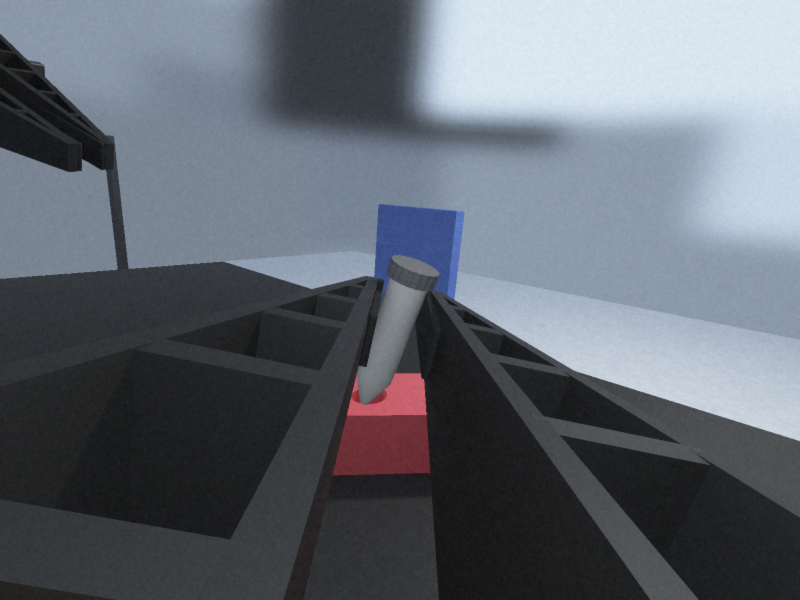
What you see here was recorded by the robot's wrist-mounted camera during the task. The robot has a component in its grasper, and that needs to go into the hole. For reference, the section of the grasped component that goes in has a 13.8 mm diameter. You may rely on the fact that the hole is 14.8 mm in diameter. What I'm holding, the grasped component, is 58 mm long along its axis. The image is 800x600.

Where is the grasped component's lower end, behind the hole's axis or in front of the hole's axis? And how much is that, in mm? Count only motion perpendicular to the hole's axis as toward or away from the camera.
In front, 22.6 mm
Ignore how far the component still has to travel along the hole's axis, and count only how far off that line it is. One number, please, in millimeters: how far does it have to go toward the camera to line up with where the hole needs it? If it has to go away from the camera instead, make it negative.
-22.6 mm
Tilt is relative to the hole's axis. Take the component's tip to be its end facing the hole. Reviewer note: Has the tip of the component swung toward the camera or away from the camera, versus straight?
The tip has swung 7° away from the camera.
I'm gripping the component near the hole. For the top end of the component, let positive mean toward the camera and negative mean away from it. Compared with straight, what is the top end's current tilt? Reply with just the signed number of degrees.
7
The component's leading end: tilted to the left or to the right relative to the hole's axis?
Left
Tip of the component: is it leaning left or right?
Left.
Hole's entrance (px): [367, 393]
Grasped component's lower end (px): [364, 402]
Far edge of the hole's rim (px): [368, 386]
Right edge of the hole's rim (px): [384, 394]
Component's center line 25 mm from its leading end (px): [384, 348]
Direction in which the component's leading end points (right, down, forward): [-0.33, 0.88, 0.34]
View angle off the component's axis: 54°
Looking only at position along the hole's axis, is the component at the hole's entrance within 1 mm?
No
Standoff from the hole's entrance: 9.0 mm
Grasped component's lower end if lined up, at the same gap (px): [368, 375]
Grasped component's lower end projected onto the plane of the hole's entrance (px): [363, 422]
